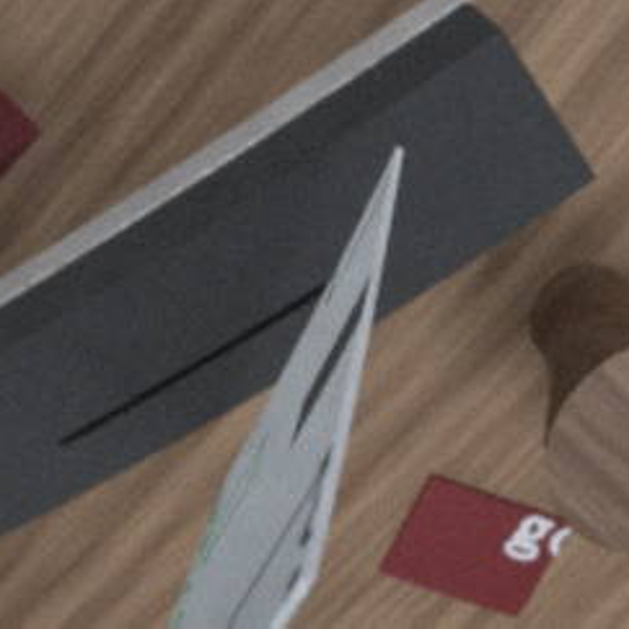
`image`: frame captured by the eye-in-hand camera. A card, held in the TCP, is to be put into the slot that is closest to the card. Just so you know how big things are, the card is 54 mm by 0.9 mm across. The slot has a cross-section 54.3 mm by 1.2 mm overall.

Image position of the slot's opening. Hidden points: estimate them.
(214, 354)

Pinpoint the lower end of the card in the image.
(309, 329)

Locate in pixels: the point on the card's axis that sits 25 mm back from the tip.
(279, 425)

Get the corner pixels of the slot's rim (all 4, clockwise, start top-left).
(63, 438), (369, 253), (374, 260), (68, 444)

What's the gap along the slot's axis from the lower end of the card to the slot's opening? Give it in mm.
15.3 mm

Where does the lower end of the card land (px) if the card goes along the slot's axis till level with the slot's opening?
(308, 291)

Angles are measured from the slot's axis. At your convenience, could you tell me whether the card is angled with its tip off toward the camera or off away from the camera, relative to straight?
Toward

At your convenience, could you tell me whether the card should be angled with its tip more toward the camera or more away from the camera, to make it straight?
Away

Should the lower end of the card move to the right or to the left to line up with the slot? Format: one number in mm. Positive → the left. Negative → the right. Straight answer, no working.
12.3

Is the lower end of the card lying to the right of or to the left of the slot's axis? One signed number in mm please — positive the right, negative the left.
12.3

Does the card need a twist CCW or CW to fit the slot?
It needs a 32° twist CW.

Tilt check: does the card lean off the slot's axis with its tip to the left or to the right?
Right

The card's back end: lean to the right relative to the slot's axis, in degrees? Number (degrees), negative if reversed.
-7

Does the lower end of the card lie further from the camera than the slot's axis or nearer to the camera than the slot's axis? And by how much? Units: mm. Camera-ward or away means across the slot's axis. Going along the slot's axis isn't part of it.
10.6 mm nearer
